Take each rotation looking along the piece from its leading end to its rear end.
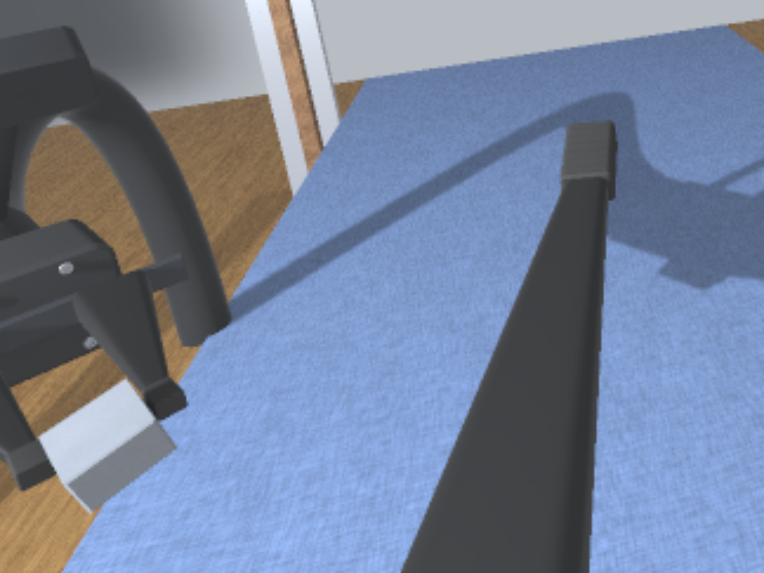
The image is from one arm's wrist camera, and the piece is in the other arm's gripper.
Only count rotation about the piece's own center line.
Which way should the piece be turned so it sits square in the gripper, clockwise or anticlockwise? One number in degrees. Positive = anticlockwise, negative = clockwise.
-14

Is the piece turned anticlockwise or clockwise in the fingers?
anticlockwise
